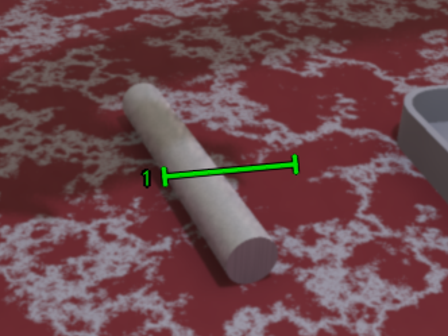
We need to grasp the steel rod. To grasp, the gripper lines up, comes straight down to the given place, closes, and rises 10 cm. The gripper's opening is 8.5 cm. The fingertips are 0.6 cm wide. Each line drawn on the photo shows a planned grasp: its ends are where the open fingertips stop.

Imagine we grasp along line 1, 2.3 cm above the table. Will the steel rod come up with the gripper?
No.
